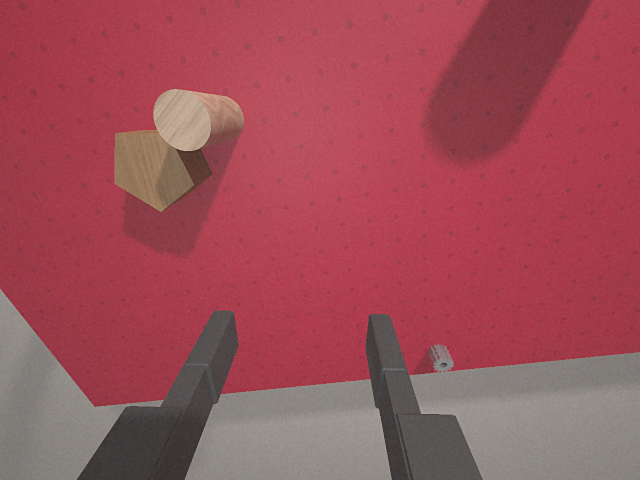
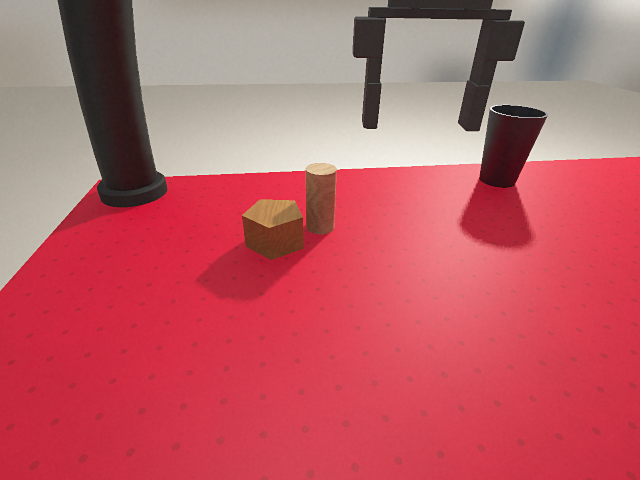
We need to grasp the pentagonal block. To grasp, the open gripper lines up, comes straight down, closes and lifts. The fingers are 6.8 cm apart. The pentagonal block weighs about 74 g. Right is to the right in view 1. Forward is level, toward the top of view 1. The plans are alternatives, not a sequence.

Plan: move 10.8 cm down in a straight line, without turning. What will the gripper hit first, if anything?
Nothing

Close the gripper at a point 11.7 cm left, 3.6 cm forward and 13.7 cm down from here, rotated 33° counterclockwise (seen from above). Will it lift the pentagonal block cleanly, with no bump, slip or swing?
Yes.

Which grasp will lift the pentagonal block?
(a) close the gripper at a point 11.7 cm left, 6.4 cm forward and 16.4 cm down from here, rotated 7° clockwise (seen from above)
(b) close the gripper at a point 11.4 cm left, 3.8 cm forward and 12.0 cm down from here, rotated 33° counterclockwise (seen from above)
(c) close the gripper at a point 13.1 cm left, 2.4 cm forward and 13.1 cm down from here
(b)
